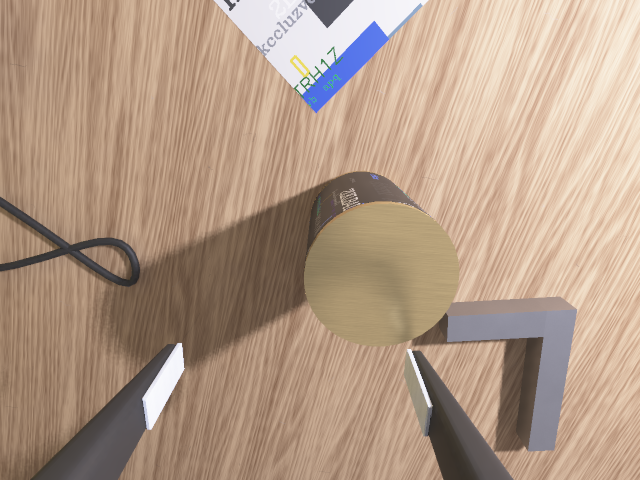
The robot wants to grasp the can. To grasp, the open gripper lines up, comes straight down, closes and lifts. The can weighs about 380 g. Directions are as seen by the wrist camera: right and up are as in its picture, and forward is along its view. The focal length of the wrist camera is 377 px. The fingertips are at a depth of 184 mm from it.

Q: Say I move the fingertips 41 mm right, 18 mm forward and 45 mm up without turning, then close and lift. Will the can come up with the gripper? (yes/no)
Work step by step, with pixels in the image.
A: Open fingertips: [271, 260] and [472, 266]
Their height above the table: 87 mm
Way in: clear.
The fingers overlap it by 23 mm from their tips.
Width at the pads: 73 mm
Once gripped, the pads press on it head-on.
Weight: about 380 g
Center of mass: [367, 243], 2 mm horizontally from the middle of where it's gripped
The pads can hold that.
Answer: yes

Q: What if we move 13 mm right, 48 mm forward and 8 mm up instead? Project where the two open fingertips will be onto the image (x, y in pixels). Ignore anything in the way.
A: [232, 318] and [407, 323]

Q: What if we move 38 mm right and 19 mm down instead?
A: [261, 394] and [482, 400]

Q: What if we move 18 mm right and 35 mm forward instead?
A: [235, 337] and [421, 341]

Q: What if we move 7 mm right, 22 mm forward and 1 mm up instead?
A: [209, 341] and [407, 346]

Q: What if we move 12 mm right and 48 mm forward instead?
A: [231, 331] and [406, 336]

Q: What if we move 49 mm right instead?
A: [283, 355] and [504, 361]

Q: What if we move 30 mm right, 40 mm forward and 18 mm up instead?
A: [257, 303] and [439, 308]
